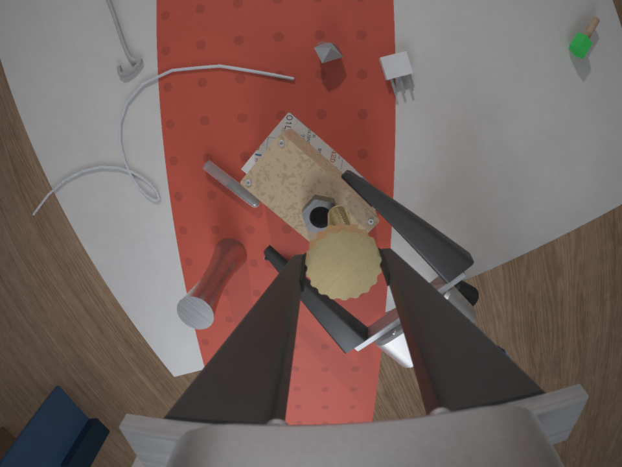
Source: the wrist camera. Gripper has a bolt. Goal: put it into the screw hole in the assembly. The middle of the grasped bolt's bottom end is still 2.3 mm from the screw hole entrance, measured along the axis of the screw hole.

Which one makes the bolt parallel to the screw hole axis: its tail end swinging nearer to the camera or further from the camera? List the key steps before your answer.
Tip at (338, 215)
50 mm back along its center line: (340, 239)
If it were straight, that would be at (340, 241)
The difference has a component of 2.4 px nearer to the camera
At about 1.54 px/mm, that's 2.4 / 1.54 = 1.6 mm
Its tail end leans asin(1.6 / 50) = 2° that way, so its tip points further from the camera
Final answer: Further
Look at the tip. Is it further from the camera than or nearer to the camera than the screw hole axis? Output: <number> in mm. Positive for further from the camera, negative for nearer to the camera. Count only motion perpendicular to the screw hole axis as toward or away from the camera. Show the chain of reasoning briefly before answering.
Tip at (338, 215), screw hole at (320, 217)
Gap along the axis ≈ 2.3 mm
Pushed straight in, it lands at (338, 214)
Its miss has a component of 2.8 px nearer to the camera
Scale that way ≈ 1.28 px/mm
Offset = 2.8 / 1.28 = 2.2 mm
Final answer: -2.2
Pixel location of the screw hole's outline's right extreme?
(332, 217)
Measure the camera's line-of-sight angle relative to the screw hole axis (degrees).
19°
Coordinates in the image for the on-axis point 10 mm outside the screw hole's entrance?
(320, 221)
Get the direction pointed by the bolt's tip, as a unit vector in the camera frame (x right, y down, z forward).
[0.04, -0.33, 0.94]
